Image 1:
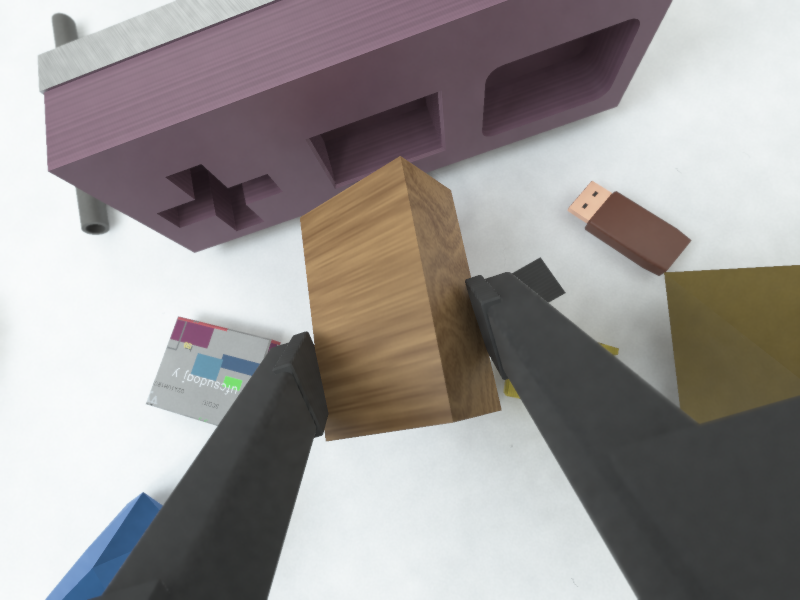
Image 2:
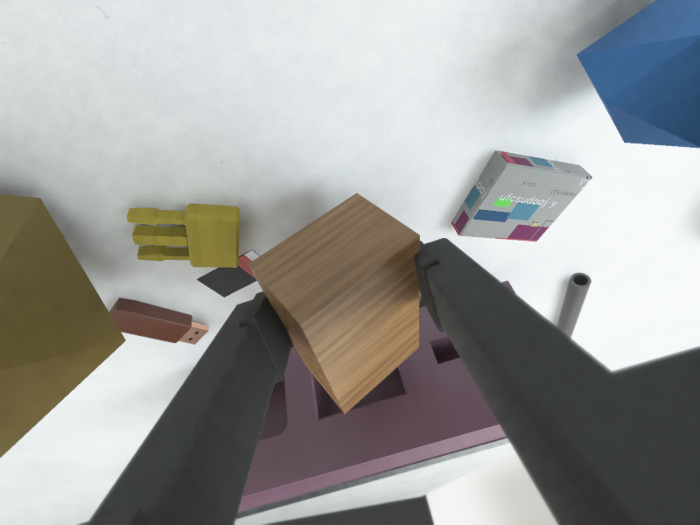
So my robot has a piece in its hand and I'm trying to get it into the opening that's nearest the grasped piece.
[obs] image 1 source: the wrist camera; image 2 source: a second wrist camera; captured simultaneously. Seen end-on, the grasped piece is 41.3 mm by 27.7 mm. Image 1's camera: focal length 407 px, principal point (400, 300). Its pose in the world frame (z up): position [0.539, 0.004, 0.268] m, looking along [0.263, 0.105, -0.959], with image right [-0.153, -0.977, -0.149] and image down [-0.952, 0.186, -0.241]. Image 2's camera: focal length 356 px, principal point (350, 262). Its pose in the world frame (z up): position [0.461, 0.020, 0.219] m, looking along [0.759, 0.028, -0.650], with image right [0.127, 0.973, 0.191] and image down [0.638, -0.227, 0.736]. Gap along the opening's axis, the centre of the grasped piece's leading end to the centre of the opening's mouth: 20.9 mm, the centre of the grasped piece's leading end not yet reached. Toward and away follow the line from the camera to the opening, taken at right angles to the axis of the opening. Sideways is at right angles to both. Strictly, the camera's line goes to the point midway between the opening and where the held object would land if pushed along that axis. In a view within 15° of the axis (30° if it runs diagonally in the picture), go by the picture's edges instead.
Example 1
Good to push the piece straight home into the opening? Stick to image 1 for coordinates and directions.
Not yet. Tilt the piece's back end 6.5° right, pivoting on its tip. Turn it 28.2° clockwise, as seen from its back end. Shift the piece 8.0 mm right and 1.2 mm away from the camera. Then guide it straight in.

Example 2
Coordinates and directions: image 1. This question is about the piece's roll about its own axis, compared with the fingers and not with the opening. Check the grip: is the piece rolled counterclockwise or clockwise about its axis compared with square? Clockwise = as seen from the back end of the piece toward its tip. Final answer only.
Counterclockwise
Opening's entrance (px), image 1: (382, 145)
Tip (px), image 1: (375, 203)
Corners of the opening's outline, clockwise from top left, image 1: (309, 140), (438, 93), (443, 149), (336, 186)
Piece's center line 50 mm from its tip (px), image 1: (401, 356)
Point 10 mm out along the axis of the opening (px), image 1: (390, 169)
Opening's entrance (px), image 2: (355, 376)
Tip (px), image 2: (361, 356)
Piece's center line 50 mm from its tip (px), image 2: (343, 289)
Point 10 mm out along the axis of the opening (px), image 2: (349, 368)
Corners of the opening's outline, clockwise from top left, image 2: (310, 361), (389, 337), (405, 392), (318, 418)
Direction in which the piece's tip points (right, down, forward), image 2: [0.14, 0.63, 0.76]
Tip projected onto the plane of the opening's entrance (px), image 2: (371, 374)
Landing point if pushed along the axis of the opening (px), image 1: (359, 150)
